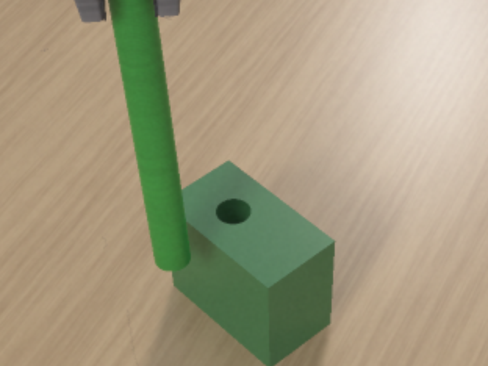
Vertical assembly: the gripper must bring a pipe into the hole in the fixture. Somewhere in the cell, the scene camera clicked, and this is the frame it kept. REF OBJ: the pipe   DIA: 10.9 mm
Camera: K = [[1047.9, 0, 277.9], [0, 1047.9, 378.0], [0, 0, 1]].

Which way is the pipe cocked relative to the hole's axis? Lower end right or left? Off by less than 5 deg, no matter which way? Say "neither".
neither

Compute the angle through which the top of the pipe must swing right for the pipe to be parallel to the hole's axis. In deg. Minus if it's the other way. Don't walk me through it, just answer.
+1

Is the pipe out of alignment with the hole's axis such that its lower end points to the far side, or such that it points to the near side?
Near side

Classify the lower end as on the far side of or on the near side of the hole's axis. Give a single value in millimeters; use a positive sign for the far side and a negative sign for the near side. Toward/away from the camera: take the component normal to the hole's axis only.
-19.9

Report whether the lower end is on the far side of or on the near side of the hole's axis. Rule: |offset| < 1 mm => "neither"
Near side

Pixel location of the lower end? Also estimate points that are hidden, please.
[172, 258]

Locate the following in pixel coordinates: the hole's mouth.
[233, 211]

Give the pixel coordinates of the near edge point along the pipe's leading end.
[173, 271]

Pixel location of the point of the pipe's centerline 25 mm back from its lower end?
[162, 195]

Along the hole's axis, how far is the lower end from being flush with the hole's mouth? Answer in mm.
2.5 mm

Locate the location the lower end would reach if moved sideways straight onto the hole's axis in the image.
[233, 205]

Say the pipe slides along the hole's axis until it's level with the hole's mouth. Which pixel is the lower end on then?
[173, 263]
